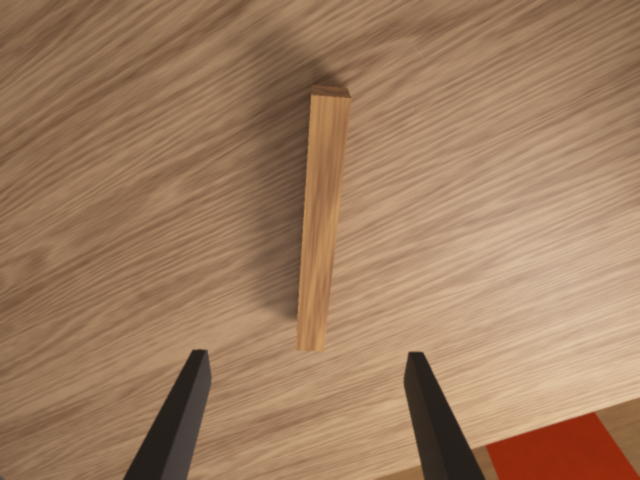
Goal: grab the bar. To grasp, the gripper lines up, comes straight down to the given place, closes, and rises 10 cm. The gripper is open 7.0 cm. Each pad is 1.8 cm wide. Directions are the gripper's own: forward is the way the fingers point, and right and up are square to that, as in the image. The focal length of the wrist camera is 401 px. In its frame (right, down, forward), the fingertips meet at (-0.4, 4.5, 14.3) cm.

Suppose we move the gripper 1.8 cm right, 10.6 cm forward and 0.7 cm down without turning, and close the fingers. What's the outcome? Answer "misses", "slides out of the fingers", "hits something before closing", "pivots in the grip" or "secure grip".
secure grip

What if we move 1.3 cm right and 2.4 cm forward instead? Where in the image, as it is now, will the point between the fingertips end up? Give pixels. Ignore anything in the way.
(340, 319)

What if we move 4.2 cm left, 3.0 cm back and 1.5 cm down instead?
(171, 472)
